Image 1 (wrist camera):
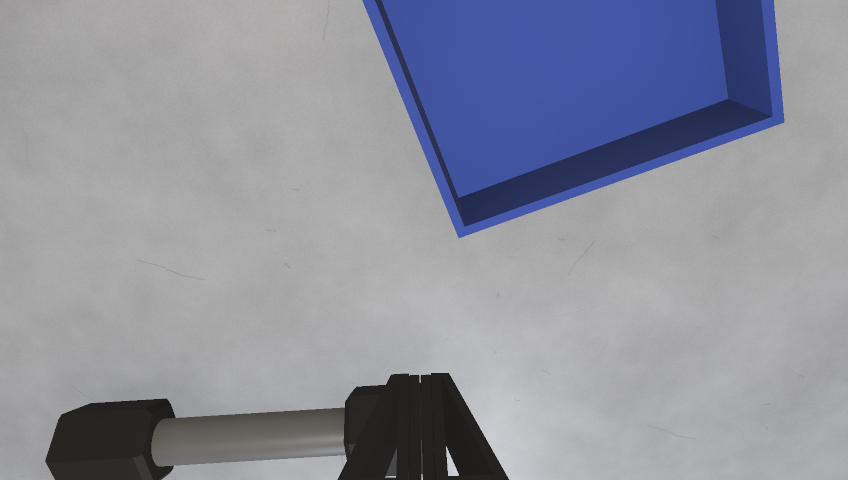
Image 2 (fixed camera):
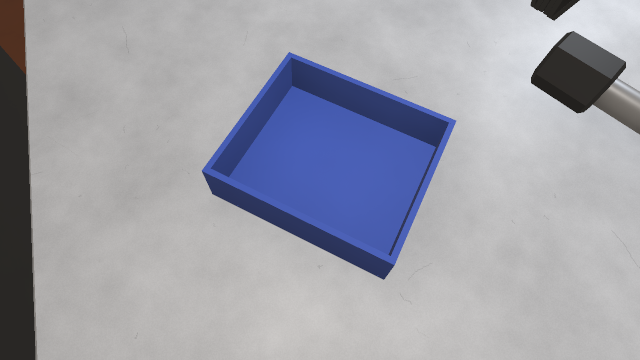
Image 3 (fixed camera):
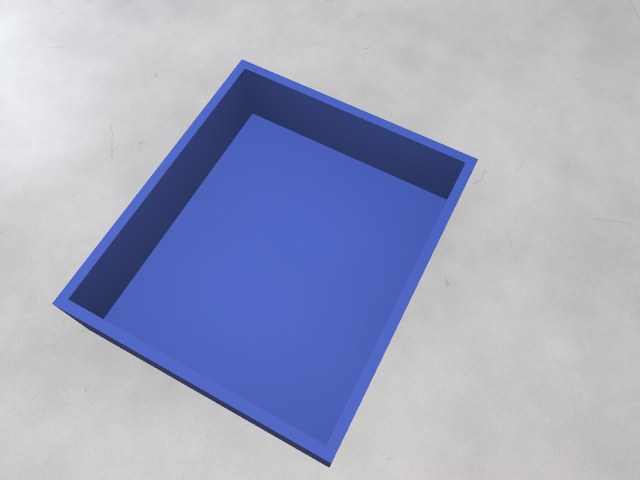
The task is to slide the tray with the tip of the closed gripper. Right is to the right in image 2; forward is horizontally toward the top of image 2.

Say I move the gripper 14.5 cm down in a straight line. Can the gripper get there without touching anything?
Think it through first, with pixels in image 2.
Path of the gripper's tip: [552, 4] to [442, 174]
Height above the table: 15.2 cm to 0.7 cm
After 11.9 cm, a finger hits the tray at [441, 155].
Answer: No
